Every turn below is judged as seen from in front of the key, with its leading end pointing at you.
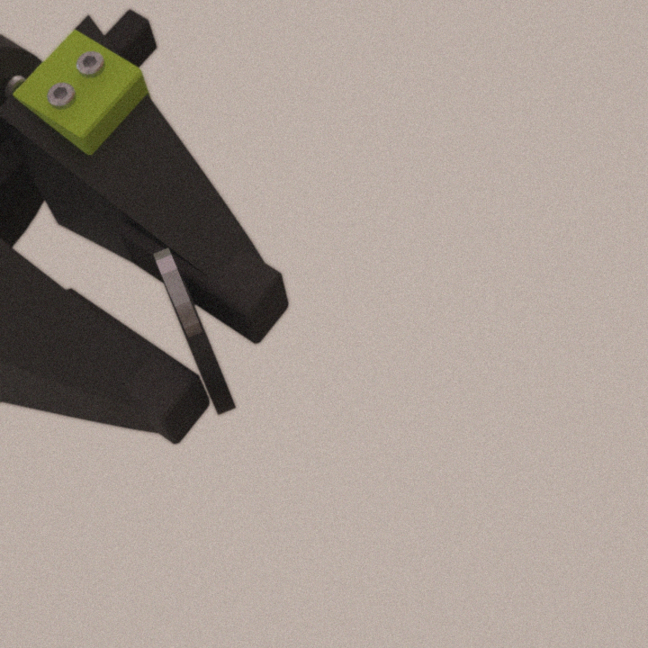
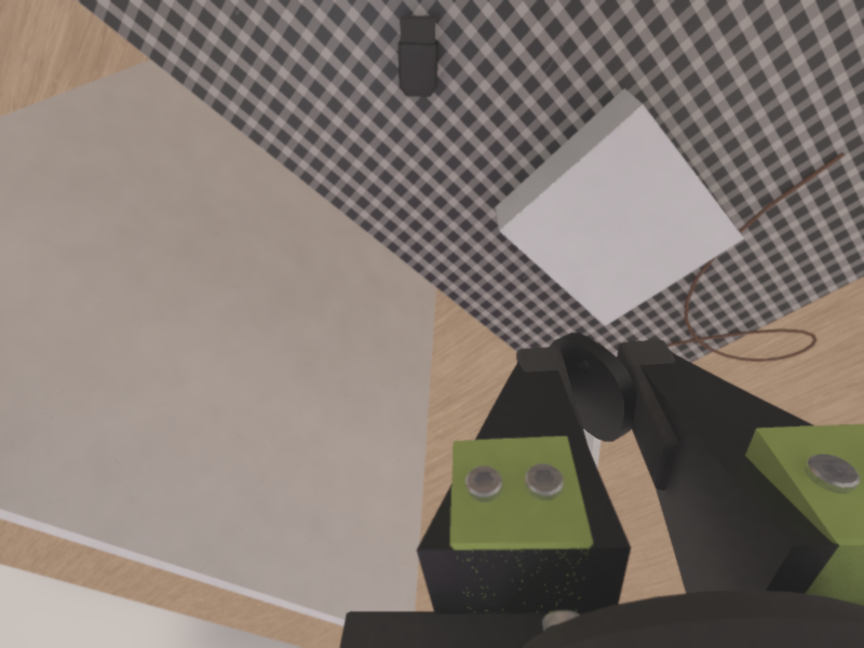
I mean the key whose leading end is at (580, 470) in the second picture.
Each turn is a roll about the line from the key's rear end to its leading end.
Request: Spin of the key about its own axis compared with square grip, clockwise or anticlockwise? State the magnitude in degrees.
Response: Clockwise, 31°
